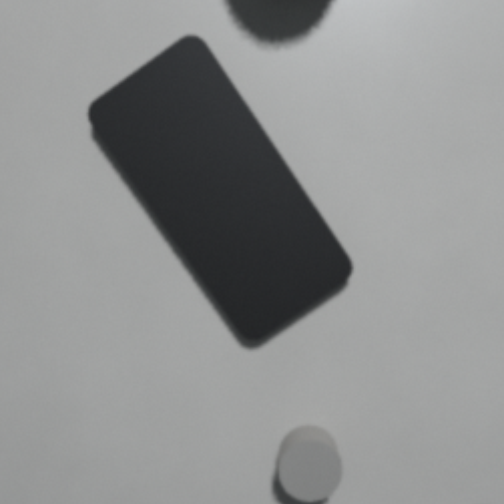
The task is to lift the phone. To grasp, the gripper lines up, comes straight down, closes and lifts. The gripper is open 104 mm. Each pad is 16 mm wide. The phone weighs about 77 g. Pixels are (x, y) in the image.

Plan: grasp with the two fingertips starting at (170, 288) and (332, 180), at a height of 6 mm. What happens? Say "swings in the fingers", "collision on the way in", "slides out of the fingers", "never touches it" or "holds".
holds
